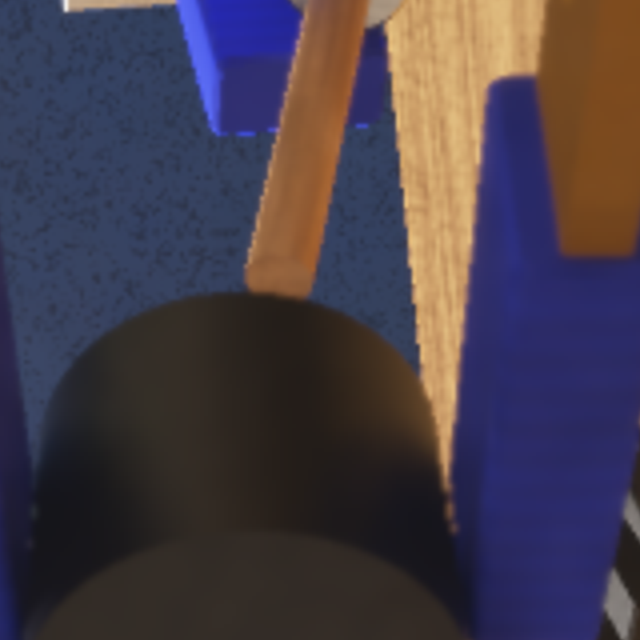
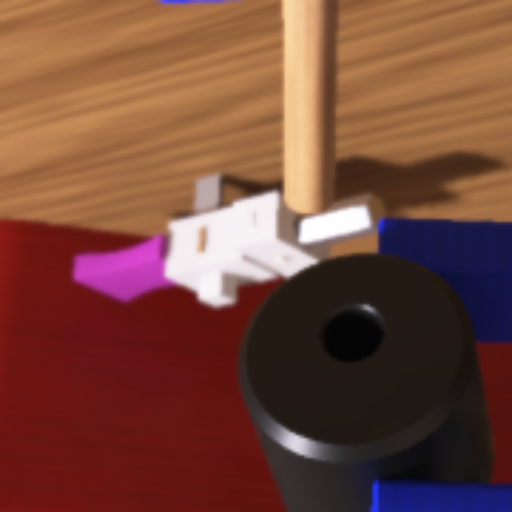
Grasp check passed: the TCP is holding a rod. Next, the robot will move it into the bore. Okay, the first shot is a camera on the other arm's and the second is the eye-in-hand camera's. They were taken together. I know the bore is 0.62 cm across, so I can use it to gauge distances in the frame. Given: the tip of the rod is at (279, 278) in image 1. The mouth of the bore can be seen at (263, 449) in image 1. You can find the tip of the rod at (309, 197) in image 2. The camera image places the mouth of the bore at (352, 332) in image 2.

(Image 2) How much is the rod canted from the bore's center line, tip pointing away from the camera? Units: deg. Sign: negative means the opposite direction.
-8
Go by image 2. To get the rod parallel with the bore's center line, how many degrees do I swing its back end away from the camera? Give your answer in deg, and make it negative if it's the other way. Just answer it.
-8
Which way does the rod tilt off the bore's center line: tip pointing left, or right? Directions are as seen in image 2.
left
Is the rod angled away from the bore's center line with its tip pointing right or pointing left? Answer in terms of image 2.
left
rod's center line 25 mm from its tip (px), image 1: (328, 48)
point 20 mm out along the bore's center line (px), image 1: (253, 268)
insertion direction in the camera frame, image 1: [0.02, 0.71, -0.70]
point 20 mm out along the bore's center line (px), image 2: (319, 211)
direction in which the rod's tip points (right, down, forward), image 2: [-0.01, 0.83, 0.55]
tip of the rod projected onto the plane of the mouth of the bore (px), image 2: (343, 318)
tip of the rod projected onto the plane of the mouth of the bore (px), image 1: (291, 461)
